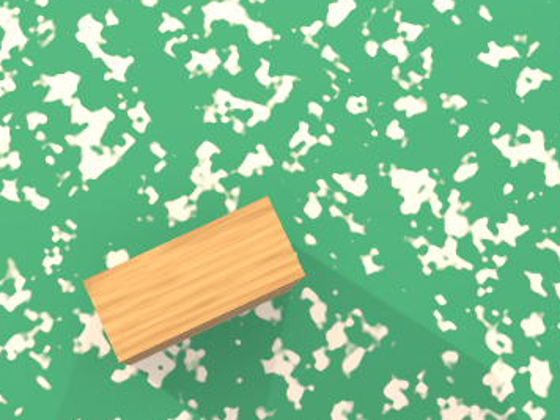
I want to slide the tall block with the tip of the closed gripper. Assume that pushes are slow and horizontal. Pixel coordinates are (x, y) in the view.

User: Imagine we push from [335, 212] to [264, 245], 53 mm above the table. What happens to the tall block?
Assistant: It slides along with almost no turn.
